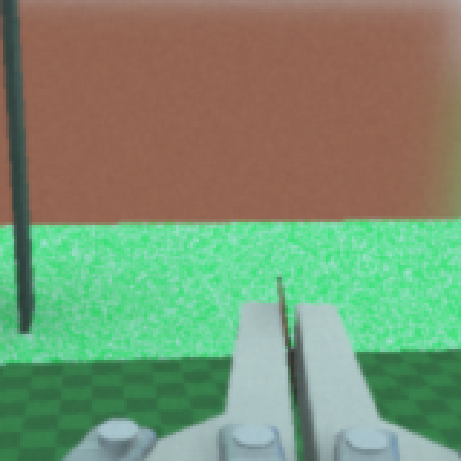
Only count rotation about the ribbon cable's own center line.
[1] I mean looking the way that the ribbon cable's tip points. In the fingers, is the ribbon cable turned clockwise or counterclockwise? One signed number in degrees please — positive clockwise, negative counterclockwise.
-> -10
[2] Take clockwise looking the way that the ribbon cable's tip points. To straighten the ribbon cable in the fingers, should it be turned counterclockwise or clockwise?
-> clockwise
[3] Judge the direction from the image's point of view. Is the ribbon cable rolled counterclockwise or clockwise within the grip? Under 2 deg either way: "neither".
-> counterclockwise
